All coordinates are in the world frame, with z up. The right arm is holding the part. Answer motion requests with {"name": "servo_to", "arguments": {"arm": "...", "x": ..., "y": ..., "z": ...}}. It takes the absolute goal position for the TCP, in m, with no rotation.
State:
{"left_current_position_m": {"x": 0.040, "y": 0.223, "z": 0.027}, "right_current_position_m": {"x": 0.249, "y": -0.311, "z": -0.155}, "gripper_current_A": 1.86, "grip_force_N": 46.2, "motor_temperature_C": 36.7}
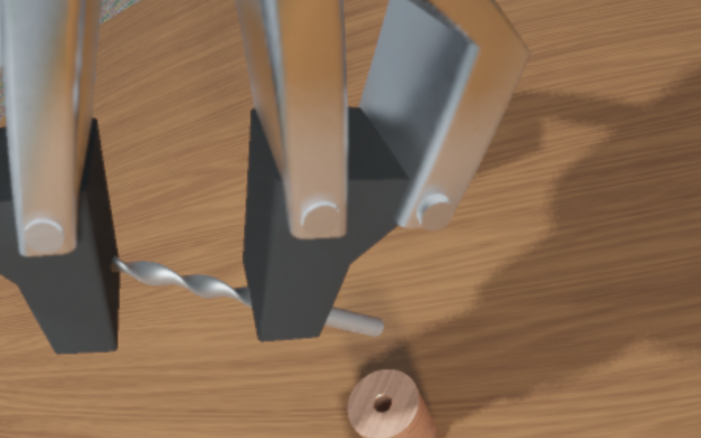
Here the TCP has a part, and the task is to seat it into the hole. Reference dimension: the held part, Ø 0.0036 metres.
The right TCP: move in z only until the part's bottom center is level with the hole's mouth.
{"name": "servo_to", "arguments": {"arm": "right", "x": 0.249, "y": -0.311, "z": -0.184}}
